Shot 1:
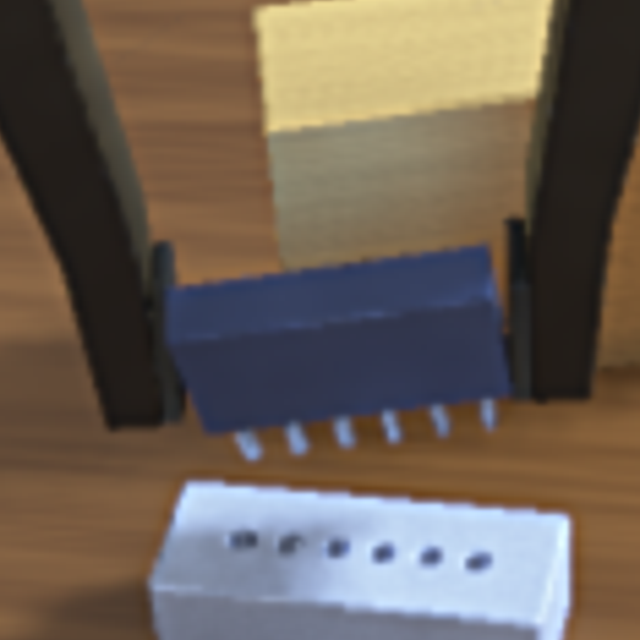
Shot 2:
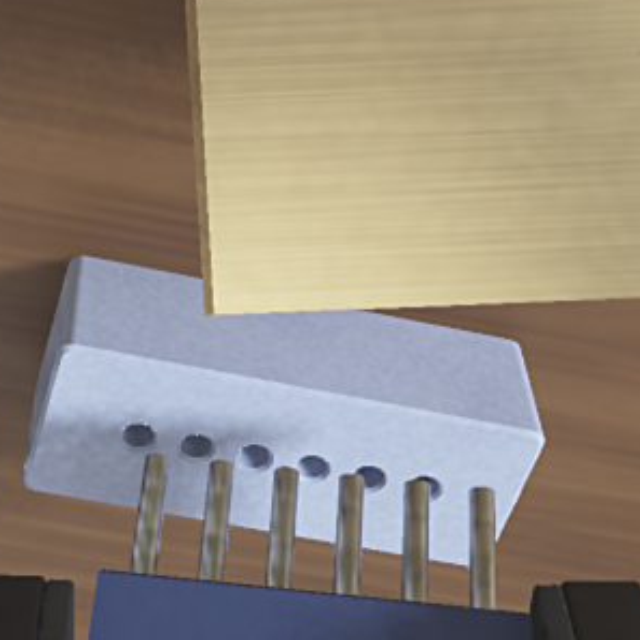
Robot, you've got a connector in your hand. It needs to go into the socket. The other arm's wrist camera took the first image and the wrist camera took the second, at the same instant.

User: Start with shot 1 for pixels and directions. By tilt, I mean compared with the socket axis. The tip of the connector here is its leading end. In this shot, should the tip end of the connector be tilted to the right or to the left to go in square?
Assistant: It should be tilted to the left.

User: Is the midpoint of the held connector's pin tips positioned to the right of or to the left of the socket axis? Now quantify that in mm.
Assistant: 2.4 mm right

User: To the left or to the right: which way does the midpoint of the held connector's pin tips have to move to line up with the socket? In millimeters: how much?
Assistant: 2.4 mm left

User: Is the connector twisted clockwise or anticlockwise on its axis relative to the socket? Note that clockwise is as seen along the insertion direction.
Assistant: Anticlockwise

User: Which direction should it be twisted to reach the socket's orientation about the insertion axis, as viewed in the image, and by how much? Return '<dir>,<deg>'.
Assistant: clockwise,13

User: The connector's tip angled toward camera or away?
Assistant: away

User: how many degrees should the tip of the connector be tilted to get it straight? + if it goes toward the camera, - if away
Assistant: +22°

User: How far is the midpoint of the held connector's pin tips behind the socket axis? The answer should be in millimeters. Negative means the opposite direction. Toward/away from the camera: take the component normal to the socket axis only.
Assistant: 7.7

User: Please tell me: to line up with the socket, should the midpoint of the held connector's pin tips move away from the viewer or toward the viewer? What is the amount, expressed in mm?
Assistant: 7.7 mm toward
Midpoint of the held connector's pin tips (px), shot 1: [371, 435]
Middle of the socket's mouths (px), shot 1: [358, 549]
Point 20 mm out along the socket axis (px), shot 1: [345, 400]
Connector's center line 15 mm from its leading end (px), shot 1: [349, 366]
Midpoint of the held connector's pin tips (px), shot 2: [319, 474]
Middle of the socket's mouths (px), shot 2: [282, 464]
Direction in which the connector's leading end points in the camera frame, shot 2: [0.09, -0.77, 0.63]
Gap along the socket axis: 8.7 mm
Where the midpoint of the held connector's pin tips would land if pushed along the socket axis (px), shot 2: [312, 396]
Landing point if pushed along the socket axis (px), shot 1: [376, 498]
